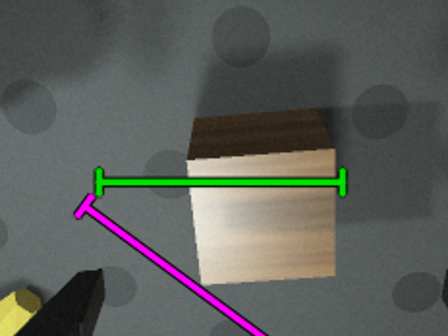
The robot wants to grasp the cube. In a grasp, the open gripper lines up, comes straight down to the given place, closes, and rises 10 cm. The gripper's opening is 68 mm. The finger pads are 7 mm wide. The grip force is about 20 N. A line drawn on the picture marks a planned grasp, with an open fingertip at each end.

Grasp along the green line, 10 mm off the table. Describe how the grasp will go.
It's held firmly, and lifts cleanly.
